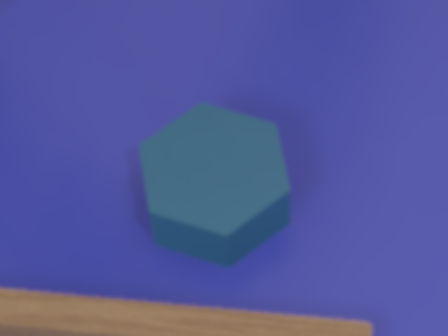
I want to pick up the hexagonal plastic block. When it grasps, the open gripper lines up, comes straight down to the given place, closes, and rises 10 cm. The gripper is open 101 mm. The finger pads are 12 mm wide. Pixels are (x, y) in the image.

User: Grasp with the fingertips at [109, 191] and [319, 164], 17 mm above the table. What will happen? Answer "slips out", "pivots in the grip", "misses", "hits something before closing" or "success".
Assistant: success
